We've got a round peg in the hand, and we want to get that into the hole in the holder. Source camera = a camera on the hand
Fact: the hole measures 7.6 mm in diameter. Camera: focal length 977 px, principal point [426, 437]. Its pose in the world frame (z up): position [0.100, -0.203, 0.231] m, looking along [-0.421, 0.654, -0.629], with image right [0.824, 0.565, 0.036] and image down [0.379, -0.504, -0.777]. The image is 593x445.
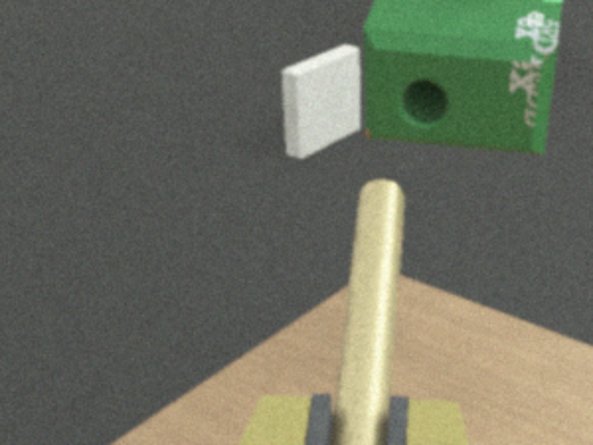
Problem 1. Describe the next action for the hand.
Tilt the round peg's back end 6 deg to the left, pivoting on its tip. Move the round peg 2.2 mm to the right and 1.0 mm nearer to the camera. Then push it straight in.
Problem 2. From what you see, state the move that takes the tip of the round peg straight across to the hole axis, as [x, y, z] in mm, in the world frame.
[2.1, 1.0, 0.4]
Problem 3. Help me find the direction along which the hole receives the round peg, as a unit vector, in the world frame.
[-0.45, 0.88, 0.14]
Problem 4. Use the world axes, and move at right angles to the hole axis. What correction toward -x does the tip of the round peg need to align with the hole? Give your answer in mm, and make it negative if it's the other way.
-2.1
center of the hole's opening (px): [424, 104]
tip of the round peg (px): [382, 199]
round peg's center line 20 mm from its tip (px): [373, 287]
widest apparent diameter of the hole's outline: 47 px
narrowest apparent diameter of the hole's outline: 42 px
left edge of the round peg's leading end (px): [360, 193]
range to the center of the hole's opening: 16.8 cm
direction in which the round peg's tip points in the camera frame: [0.02, -0.74, 0.67]
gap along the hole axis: 27.3 mm
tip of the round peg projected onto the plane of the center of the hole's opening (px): [409, 105]
